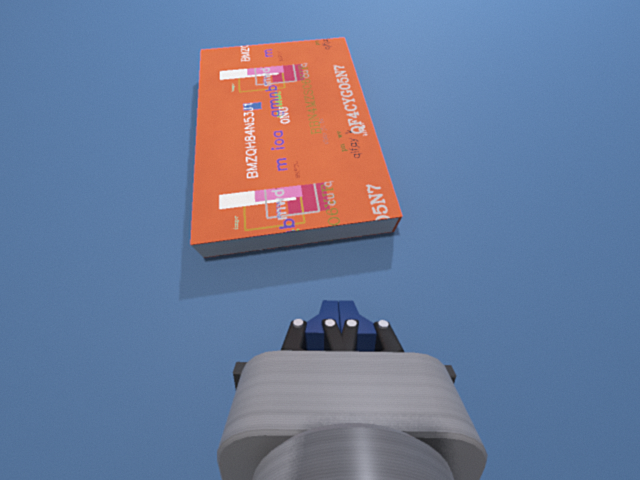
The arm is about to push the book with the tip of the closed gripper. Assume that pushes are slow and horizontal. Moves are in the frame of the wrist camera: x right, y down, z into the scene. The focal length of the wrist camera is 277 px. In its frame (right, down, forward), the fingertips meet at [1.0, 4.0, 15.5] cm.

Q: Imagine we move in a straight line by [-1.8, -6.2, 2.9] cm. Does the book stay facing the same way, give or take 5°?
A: Yes
